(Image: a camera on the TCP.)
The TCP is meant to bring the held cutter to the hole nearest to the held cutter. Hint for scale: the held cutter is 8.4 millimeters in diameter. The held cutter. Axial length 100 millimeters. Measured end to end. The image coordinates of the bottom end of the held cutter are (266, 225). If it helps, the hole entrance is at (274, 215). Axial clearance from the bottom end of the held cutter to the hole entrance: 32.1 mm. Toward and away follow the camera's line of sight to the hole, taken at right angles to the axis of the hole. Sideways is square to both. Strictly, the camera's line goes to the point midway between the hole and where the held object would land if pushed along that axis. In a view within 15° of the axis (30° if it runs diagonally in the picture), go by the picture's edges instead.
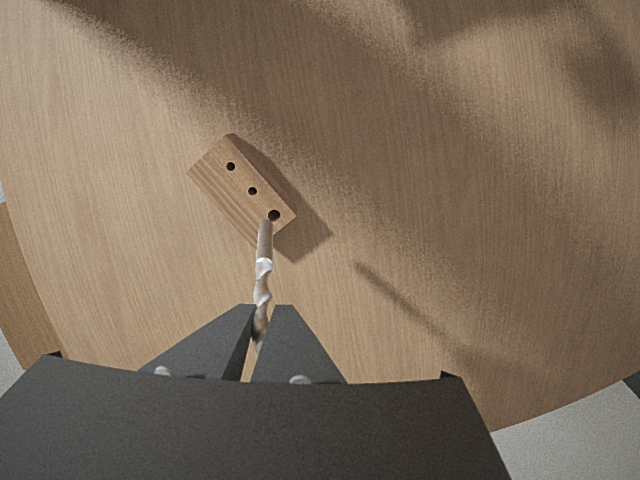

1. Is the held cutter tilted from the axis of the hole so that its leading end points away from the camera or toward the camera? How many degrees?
toward, 6 deg

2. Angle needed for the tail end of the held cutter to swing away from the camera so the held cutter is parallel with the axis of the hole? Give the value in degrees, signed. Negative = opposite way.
-6

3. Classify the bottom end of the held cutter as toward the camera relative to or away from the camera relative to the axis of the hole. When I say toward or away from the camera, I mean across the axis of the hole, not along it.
toward

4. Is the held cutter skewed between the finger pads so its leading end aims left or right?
left

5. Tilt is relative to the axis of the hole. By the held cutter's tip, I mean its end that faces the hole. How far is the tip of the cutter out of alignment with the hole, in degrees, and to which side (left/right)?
8 degrees, left

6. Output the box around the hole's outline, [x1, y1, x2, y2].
[267, 209, 280, 222]

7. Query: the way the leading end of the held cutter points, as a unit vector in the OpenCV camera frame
[-0.11, -0.47, 0.88]

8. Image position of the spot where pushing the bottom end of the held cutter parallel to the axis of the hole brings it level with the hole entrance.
(271, 211)

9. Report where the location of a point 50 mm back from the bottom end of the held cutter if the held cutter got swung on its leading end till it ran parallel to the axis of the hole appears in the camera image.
(253, 258)
